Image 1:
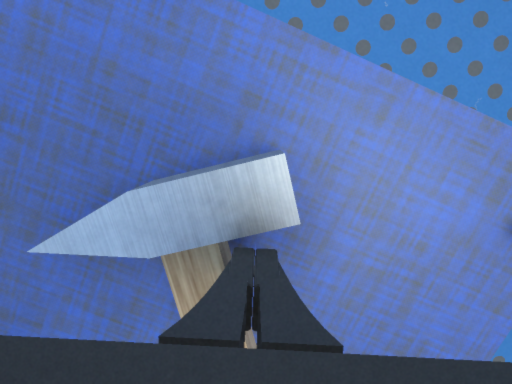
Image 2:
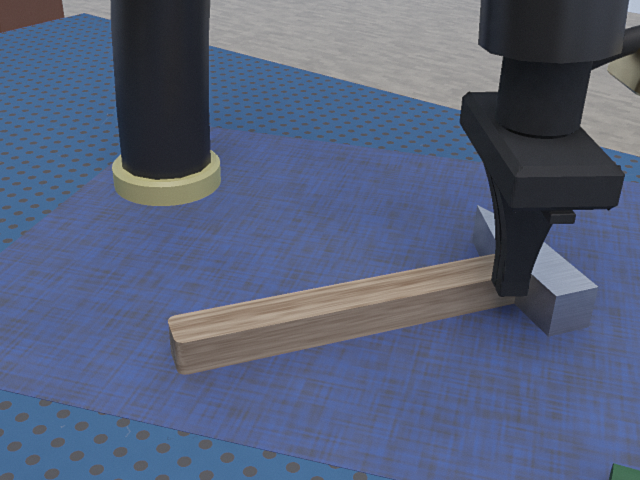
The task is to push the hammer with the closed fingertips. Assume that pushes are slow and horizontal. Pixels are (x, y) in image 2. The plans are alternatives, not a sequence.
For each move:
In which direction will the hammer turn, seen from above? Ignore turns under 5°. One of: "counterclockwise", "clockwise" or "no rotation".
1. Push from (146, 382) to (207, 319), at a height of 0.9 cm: clockwise
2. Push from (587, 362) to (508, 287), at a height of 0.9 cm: no rotation
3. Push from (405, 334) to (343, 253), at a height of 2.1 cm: clockwise
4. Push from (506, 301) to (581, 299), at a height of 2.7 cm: counterclockwise
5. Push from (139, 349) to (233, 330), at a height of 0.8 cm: no rotation
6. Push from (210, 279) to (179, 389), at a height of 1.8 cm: counterclockwise
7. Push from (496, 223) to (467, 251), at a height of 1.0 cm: counterclockwise
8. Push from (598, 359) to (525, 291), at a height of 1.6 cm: no rotation
